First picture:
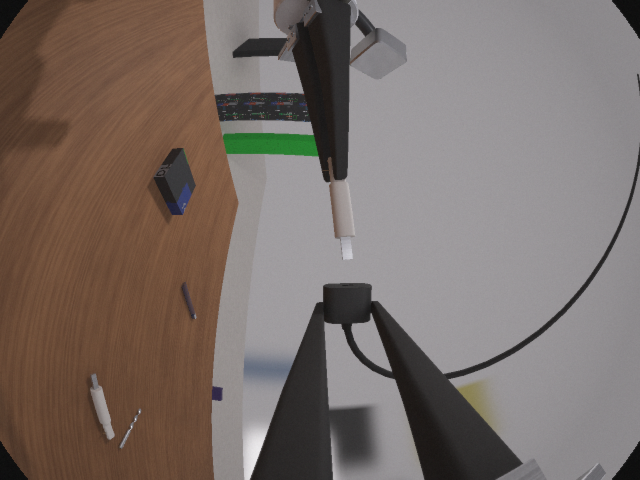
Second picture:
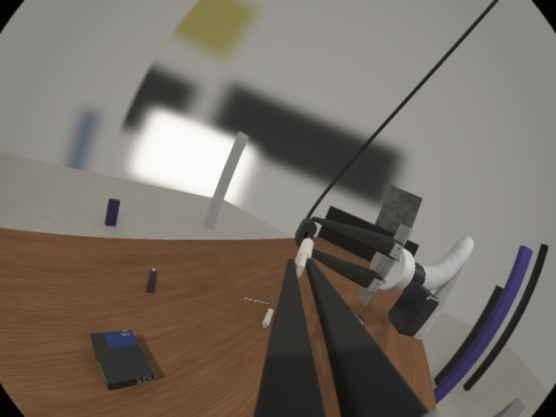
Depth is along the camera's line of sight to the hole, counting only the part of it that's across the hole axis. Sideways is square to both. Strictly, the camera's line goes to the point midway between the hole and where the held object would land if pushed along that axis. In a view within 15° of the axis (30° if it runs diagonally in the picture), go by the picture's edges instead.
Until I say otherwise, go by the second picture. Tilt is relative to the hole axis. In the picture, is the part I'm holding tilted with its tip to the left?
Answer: No
